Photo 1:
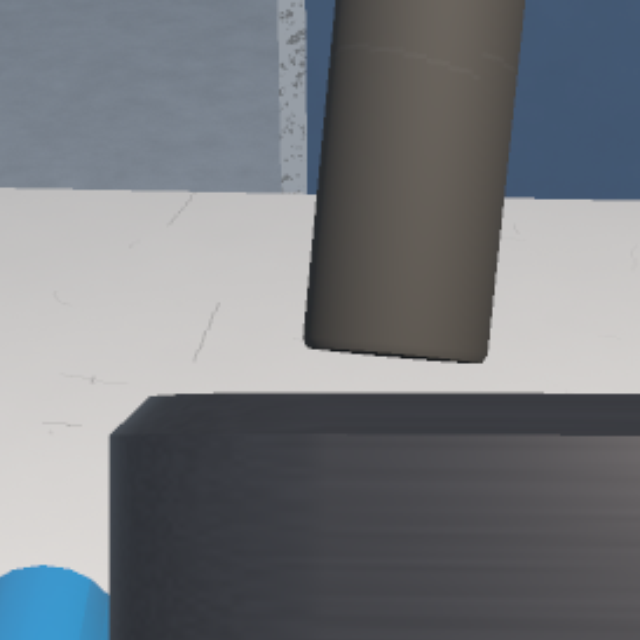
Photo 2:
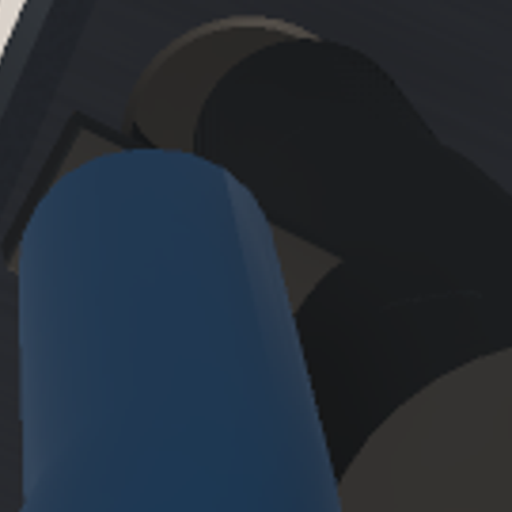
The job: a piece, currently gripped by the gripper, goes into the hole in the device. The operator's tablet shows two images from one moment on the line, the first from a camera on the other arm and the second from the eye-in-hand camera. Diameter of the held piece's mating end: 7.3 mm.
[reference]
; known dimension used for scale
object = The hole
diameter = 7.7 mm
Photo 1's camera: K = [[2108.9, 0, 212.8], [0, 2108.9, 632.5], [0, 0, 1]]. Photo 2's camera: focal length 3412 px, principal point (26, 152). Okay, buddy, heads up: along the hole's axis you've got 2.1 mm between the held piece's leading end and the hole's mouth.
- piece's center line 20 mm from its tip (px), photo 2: (411, 328)
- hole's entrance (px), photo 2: (247, 142)
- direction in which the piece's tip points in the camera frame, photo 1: [-0.09, 0.99, 0.12]
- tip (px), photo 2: (302, 146)
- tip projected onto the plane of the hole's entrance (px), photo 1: (393, 410)
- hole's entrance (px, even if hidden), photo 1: (357, 409)
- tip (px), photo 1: (394, 355)
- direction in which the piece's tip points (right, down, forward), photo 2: [-0.07, -0.25, 0.97]

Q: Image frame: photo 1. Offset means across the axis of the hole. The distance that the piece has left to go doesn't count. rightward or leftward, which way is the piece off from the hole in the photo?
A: rightward

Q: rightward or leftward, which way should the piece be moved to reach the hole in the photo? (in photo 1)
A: leftward
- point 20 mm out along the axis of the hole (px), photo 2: (292, 278)

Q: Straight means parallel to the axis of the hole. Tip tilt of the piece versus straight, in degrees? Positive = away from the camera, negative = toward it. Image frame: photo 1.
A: +2°

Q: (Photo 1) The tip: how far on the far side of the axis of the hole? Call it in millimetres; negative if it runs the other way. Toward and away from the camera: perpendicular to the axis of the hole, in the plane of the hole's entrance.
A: 0.9

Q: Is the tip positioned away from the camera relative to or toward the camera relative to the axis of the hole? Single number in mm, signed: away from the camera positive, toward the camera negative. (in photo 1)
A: 0.9
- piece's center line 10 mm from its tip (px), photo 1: (420, 97)
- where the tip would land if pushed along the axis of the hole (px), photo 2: (297, 134)
